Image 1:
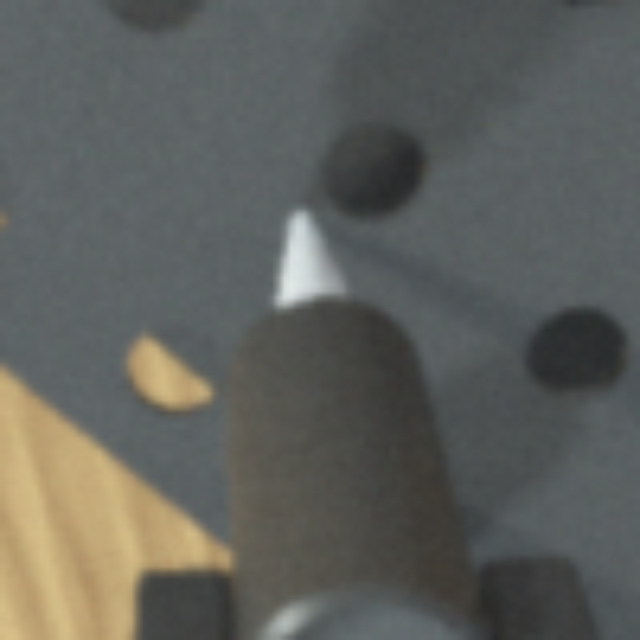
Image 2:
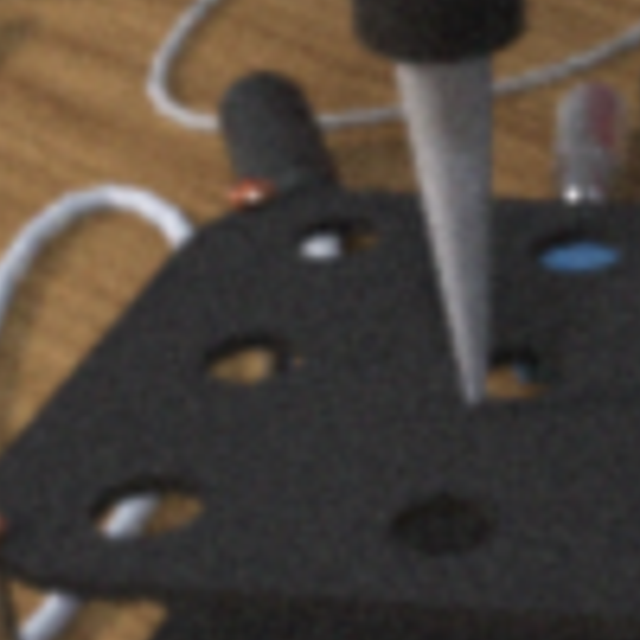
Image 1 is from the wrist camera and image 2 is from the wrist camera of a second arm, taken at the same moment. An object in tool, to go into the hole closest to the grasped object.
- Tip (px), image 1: (302, 221)
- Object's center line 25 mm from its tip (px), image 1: (313, 299)
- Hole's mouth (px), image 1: (374, 173)
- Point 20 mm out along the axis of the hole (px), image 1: (389, 231)
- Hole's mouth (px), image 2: (519, 371)
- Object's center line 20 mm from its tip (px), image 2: (463, 250)
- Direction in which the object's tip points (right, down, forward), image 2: [0.01, 0.86, 0.50]
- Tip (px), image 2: (477, 397)
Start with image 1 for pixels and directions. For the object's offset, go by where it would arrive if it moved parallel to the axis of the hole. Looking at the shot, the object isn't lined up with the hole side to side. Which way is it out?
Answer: Left
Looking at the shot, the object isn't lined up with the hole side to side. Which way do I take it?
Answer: Right
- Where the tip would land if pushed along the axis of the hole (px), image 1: (301, 216)
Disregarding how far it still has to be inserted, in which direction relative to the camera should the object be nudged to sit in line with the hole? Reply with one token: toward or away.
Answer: toward
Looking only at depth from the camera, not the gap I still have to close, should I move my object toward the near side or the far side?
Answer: Toward the near side.
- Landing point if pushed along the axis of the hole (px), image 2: (478, 409)
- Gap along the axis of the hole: 1.7 mm
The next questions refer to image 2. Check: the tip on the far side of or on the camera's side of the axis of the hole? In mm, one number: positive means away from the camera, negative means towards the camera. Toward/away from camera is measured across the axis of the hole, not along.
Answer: -8.5
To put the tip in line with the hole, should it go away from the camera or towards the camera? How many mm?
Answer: 8.5 mm away
